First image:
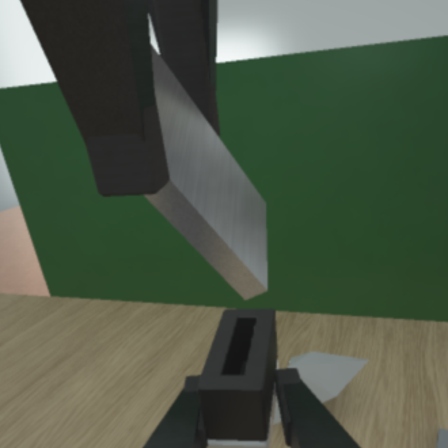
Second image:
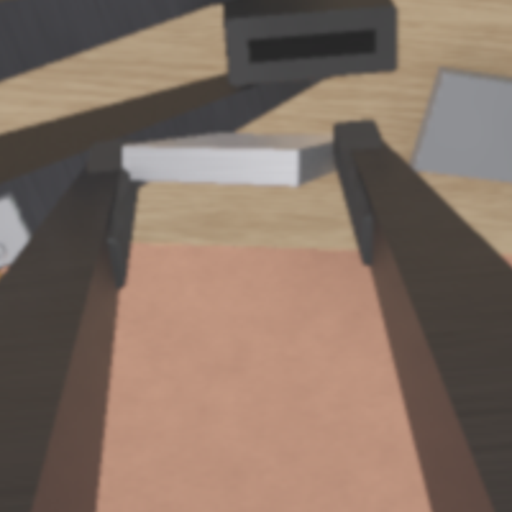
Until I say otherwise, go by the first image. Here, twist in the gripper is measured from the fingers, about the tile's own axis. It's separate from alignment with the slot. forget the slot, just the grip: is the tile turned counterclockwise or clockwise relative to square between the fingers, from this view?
clockwise
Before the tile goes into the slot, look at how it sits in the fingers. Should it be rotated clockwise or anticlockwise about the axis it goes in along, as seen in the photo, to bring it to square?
It should be rotated anticlockwise.
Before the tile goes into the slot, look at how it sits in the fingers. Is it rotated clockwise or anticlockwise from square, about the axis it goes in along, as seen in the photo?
It's rotated clockwise from square.
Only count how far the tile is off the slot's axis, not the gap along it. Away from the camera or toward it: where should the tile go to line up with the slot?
Away from it
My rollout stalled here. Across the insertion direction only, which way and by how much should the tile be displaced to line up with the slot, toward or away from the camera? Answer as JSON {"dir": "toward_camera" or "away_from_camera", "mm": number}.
{"dir": "away_from_camera", "mm": 10.2}
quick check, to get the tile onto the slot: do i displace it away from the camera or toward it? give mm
away from the camera, 10.2 mm
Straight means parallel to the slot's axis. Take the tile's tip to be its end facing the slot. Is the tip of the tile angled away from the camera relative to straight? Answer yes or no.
yes
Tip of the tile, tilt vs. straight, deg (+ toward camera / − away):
-17.4°
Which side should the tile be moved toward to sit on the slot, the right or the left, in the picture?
left
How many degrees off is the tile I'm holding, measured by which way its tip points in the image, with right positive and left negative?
29.2°
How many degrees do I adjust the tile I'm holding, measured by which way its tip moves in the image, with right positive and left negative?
-29.2°
